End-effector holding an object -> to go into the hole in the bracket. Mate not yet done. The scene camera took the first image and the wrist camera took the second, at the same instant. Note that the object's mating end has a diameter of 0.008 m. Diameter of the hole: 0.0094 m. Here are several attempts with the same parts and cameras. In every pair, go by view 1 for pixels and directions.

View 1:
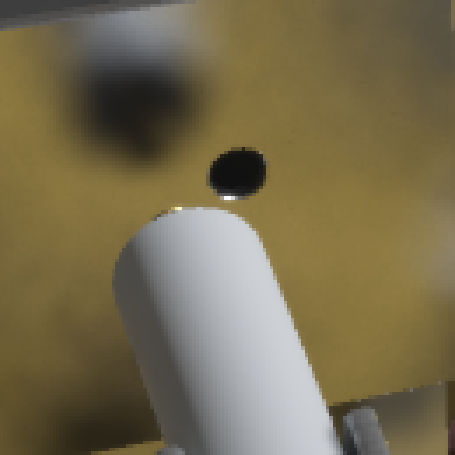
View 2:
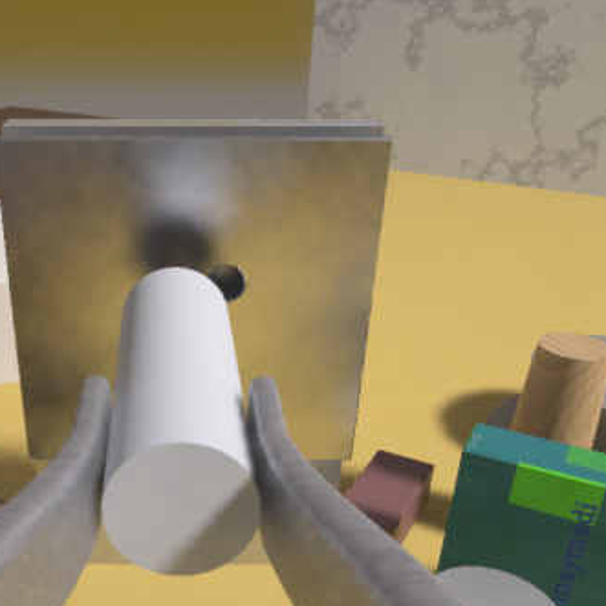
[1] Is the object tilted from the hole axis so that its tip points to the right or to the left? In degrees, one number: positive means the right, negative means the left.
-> -1
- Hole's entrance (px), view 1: [238, 173]
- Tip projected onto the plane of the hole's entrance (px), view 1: [160, 189]
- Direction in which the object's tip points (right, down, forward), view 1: [-0.34, -0.42, 0.84]

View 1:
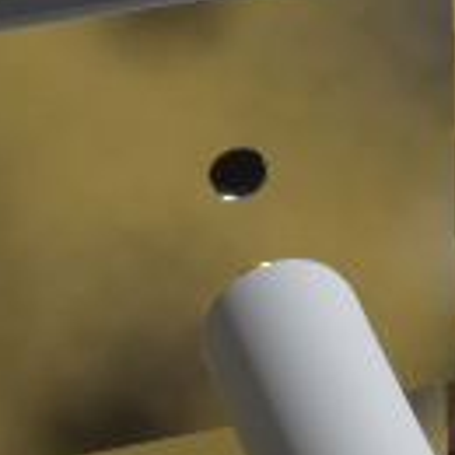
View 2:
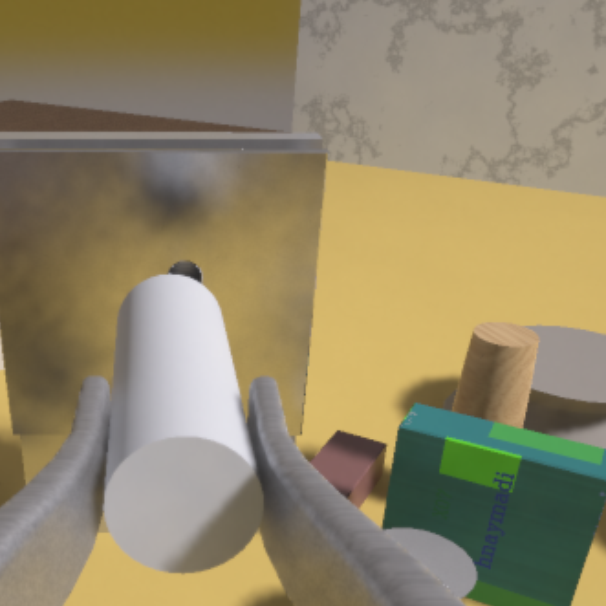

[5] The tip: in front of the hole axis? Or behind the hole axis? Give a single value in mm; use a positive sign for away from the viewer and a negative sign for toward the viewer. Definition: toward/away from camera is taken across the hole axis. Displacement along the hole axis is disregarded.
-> -6.3

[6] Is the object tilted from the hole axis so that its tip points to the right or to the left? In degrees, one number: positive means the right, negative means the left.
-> -3
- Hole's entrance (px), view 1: [238, 173]
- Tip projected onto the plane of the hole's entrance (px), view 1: [211, 150]
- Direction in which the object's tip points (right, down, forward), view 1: [-0.36, -0.38, 0.85]

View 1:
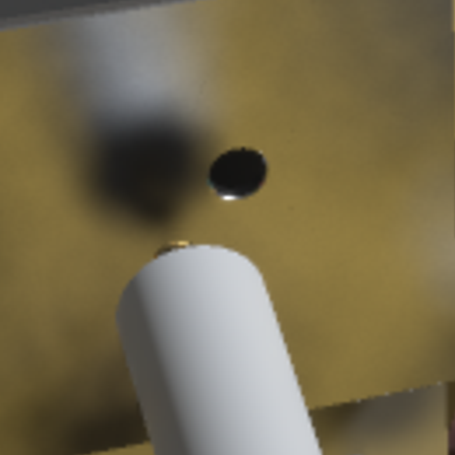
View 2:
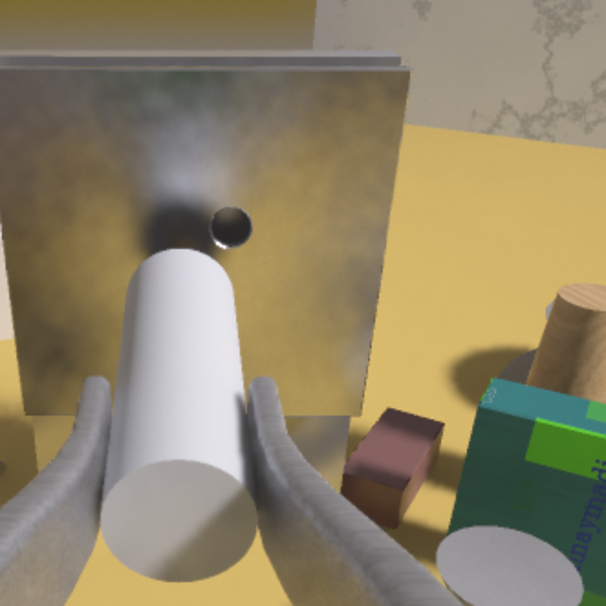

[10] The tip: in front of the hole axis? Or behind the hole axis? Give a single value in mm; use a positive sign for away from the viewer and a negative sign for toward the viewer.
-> 7.1

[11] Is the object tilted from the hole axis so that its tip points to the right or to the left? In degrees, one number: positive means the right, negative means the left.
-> 0
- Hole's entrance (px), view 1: [238, 173]
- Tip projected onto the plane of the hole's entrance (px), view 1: [168, 236]
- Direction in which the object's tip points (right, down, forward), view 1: [-0.32, -0.46, 0.83]

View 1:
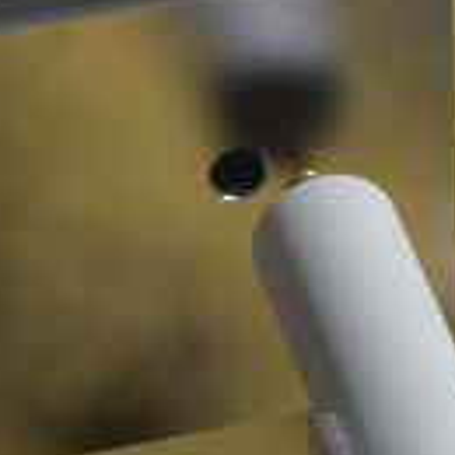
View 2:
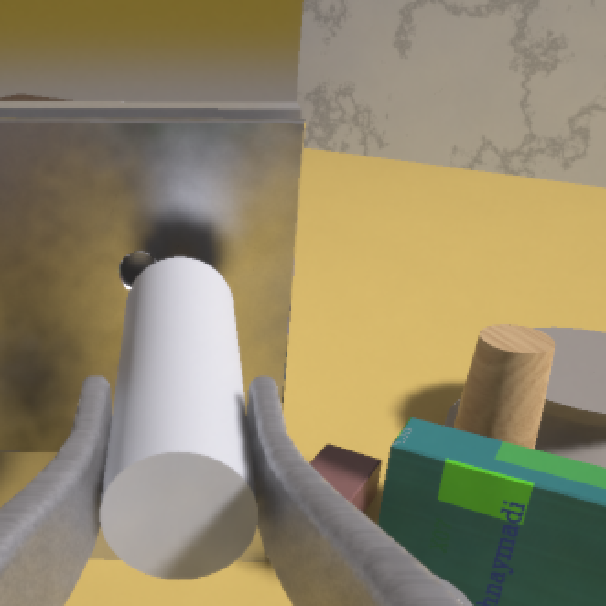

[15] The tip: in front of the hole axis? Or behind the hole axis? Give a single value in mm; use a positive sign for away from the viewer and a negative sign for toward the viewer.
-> 4.3

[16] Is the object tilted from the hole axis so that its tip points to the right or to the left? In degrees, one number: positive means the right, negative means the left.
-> -1
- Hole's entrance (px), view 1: [238, 173]
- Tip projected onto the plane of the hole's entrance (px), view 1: [298, 173]
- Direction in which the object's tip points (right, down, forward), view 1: [-0.34, -0.45, 0.83]
